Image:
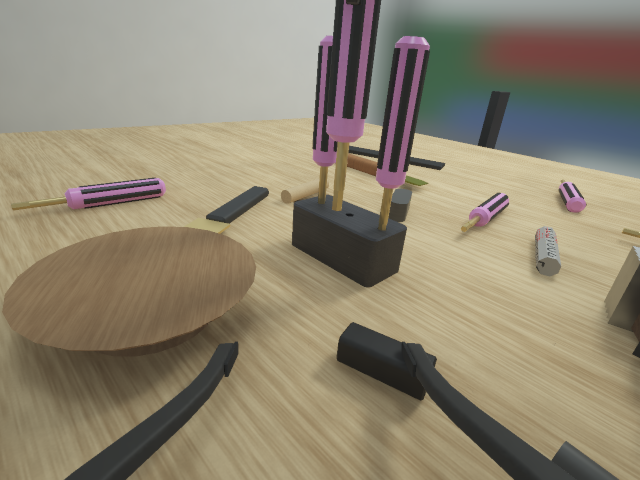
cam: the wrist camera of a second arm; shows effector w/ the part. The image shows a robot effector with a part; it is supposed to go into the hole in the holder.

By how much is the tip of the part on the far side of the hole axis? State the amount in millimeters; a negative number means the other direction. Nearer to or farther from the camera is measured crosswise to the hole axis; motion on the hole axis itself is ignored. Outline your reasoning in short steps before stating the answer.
Bottom at (336, 209), hole at (349, 214)
Gap along the axis ≈ 22.4 mm
Pushed straight in, it lands at (332, 251)
Its miss has a component of 37.7 px closer to the camera
Scale that way ≈ 0.73 px/mm
Offset = 37.7 / 0.73 = 51.6 mm
=> -51.6

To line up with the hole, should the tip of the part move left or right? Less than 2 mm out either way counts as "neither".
Right

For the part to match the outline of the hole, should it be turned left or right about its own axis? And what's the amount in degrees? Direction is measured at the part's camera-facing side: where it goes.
Can't tell exactly from this view: probably between 33 degrees left and 10 degrees right. A closer look or another angle would help.
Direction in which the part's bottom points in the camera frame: [-0.07, 0.90, 0.44]
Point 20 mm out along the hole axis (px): (353, 184)
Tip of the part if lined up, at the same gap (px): (353, 180)
